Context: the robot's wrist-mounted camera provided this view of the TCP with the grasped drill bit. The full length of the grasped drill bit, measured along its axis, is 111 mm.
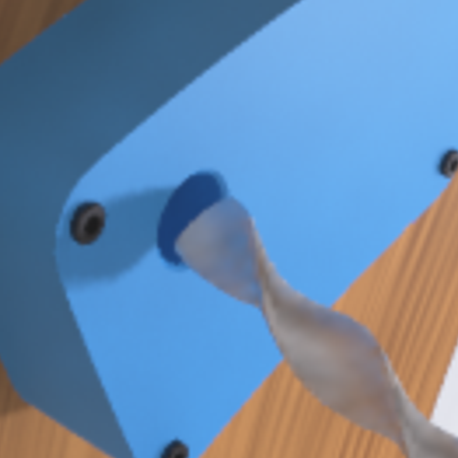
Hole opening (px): (193, 220)
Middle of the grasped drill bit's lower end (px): (204, 223)
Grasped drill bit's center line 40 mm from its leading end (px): (412, 431)
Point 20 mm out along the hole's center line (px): (303, 276)
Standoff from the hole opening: 3.5 mm
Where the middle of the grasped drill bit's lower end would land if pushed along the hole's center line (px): (186, 214)
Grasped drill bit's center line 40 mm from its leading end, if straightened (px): (451, 345)
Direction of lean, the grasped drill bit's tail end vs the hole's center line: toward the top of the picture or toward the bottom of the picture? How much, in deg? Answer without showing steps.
Down, 15.3 degrees
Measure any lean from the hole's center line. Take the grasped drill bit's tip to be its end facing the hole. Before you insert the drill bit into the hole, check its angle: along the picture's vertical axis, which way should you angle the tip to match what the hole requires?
Down
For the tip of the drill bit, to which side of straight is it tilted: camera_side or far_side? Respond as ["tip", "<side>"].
["tip", "camera_side"]
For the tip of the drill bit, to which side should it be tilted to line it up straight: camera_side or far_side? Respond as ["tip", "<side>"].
["tip", "far_side"]
